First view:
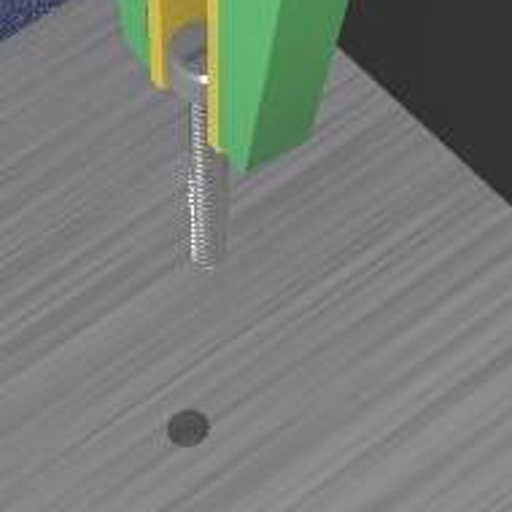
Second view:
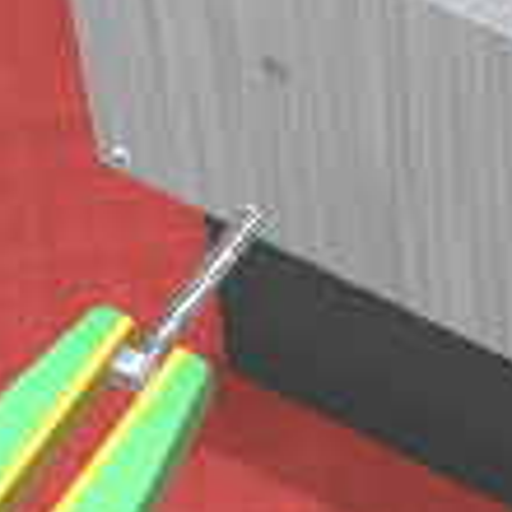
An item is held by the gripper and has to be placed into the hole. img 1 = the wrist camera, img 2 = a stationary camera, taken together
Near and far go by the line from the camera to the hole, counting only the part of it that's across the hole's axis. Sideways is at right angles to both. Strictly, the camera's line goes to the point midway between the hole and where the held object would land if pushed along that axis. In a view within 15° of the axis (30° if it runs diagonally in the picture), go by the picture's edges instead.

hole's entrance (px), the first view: (188, 428)
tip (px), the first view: (209, 256)
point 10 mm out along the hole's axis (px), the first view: (175, 382)
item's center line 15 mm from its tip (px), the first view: (209, 165)
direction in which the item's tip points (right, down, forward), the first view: [0.00, 0.52, 0.85]
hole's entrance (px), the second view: (274, 69)
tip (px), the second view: (255, 213)
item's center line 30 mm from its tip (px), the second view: (134, 374)
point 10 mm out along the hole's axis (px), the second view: (236, 119)
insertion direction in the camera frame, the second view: [0.49, -0.76, 0.43]
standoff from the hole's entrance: 17 mm
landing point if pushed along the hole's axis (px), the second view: (317, 131)
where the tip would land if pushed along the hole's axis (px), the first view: (228, 339)
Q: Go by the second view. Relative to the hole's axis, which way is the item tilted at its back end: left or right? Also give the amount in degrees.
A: left, 0.1 degrees
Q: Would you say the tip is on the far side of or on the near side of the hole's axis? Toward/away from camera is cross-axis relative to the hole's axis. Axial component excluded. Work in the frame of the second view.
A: far side
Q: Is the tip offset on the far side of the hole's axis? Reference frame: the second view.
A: yes
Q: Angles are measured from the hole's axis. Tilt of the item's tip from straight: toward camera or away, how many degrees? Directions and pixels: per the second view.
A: Toward, 7.3°
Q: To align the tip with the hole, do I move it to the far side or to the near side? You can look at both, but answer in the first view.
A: near side
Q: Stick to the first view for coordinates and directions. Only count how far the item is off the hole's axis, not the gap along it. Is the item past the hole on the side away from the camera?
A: Yes
